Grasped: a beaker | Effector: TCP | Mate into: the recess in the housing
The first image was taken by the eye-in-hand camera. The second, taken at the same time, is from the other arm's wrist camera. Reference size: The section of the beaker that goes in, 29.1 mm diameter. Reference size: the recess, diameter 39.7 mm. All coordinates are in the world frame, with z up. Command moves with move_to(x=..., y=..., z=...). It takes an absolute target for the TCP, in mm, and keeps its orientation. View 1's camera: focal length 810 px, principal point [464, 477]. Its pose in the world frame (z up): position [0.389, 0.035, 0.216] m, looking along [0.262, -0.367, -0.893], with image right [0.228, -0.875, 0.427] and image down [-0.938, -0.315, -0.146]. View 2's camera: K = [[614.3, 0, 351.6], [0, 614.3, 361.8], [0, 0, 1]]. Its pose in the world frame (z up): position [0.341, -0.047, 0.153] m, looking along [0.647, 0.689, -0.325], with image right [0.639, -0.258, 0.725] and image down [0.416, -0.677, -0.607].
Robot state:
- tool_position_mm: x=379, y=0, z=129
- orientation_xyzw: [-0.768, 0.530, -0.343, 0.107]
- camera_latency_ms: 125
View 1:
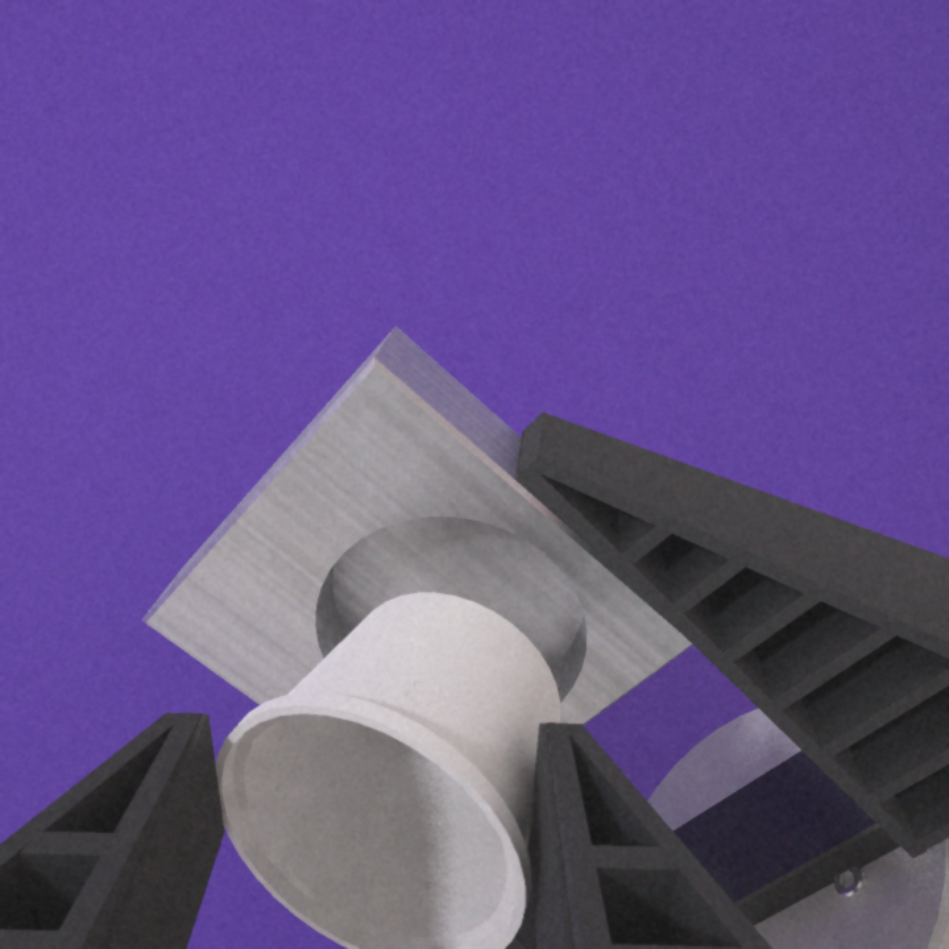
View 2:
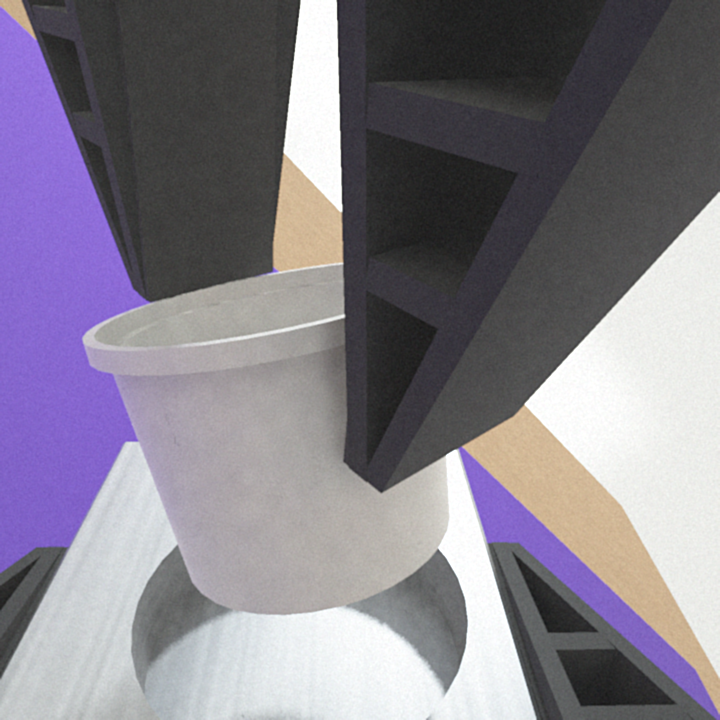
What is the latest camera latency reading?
125 ms

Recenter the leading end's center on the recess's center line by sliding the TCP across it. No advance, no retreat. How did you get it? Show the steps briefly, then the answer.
Now at x=379, y=0, z=129
Move by x=-1, y=1, z=-2
x: 379 - 1 = 378
y: 0 + 1 = 1
z: 129 - 2 = 127
Final answer: move_to(x=378, y=1, z=127)

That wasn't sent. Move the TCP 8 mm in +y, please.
move_to(x=379, y=8, z=129)
